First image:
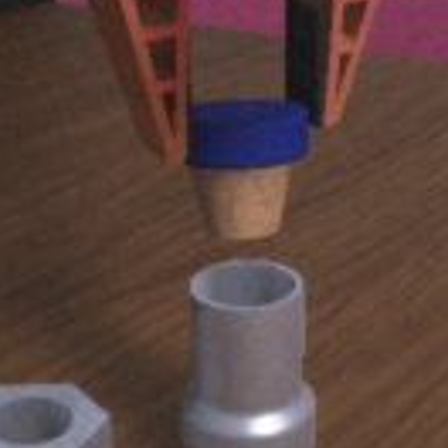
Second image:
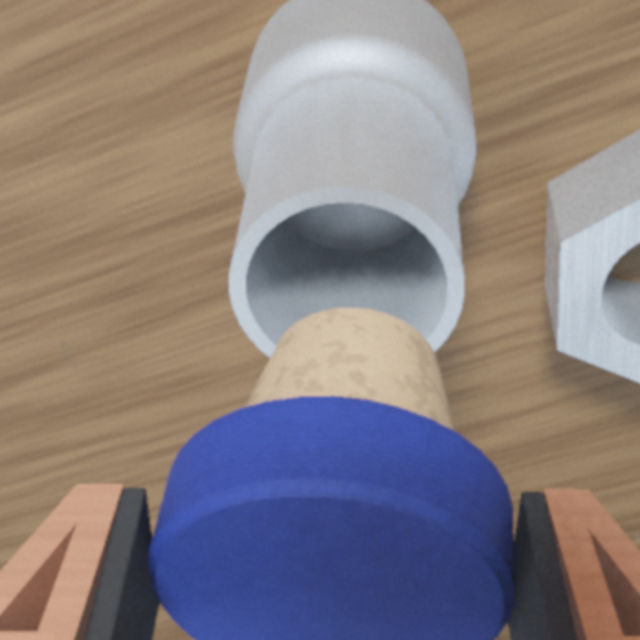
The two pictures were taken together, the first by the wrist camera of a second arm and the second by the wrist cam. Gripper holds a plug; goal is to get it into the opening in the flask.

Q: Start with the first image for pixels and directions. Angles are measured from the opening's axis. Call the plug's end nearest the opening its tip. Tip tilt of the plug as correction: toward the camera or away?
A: As correction, the tip should be tilted 8° away from the camera.

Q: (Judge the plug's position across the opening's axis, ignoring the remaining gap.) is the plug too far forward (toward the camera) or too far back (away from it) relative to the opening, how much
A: too far forward, 1.7 mm

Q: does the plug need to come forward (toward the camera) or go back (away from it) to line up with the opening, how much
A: back, 1.7 mm

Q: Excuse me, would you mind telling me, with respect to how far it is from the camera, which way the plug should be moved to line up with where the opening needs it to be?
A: Farther from the camera

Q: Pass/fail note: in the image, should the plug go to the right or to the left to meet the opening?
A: To the right

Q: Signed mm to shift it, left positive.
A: -0.9 mm

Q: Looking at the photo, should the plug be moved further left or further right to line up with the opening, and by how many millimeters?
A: Further right, 0.9 mm
